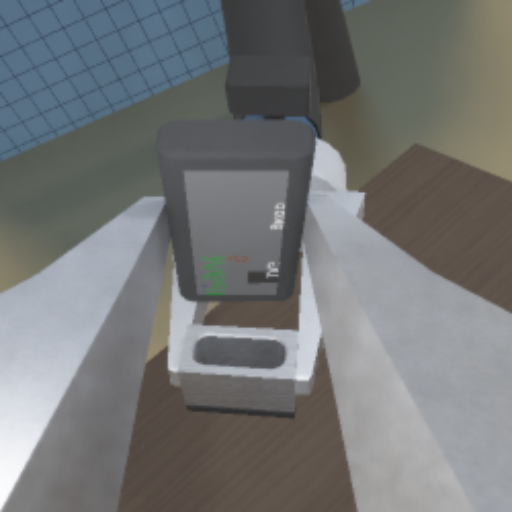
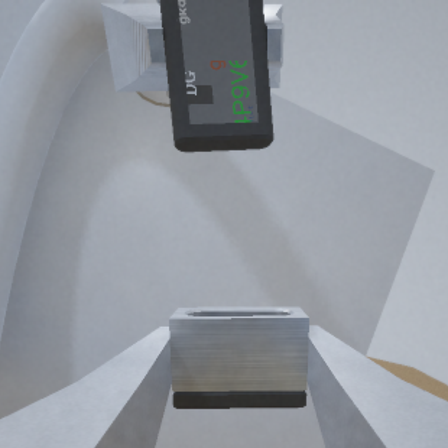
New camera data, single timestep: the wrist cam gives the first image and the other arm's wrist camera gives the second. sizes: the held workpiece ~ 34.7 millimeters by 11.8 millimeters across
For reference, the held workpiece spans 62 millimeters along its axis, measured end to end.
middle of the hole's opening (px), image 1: (239, 350)
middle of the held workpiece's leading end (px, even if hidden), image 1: (236, 286)
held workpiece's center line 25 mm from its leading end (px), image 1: (236, 237)
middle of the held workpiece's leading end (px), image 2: (224, 145)
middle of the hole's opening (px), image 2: (239, 312)
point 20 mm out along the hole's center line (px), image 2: (238, 253)
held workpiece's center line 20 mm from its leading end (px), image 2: (219, 85)
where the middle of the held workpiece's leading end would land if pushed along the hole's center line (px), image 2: (226, 305)
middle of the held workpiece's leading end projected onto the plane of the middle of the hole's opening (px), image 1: (247, 384)
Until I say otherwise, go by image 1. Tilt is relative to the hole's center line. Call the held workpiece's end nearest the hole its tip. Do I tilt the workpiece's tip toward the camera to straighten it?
Yes.
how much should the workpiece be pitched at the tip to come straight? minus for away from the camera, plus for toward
+9°
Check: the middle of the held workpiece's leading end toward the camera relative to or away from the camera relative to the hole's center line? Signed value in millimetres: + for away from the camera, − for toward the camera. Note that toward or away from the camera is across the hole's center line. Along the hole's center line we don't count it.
-15.1
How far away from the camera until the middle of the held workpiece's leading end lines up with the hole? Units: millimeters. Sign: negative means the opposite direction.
15.1
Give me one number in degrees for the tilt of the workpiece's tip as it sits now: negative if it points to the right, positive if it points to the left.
+3°
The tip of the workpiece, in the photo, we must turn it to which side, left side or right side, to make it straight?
right
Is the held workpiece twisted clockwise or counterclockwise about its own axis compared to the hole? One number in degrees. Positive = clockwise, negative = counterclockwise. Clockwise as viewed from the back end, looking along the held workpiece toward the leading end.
-7
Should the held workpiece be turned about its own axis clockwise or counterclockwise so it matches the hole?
clockwise
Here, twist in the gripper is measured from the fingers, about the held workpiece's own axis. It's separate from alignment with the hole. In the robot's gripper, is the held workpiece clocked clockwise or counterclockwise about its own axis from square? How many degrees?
0°
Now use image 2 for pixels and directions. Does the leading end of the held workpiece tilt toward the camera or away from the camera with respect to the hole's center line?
toward
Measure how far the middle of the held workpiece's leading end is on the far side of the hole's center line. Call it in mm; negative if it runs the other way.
14.5
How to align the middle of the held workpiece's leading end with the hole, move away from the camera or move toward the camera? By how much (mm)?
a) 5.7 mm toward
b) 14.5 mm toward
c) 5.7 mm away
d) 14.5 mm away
b
